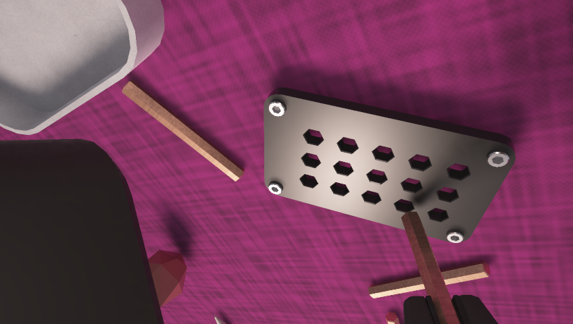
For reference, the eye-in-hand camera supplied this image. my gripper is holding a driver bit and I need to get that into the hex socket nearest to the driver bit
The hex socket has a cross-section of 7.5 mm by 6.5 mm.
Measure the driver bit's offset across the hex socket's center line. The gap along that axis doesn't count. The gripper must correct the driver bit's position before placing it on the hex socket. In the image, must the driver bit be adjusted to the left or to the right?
To the left
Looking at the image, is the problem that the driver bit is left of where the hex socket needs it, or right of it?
It's right of it.
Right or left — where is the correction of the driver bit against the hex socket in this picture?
Left
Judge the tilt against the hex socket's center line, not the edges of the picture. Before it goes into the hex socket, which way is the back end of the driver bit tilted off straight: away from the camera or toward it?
The back end is tilted 3.7° toward the camera.
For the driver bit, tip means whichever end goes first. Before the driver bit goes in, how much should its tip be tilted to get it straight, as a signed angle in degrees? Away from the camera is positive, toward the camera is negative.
-3.7°
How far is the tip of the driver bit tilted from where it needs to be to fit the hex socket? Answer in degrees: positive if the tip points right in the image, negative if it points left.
-20.0°
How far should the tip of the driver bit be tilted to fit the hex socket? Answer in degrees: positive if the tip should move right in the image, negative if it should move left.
+20.0°
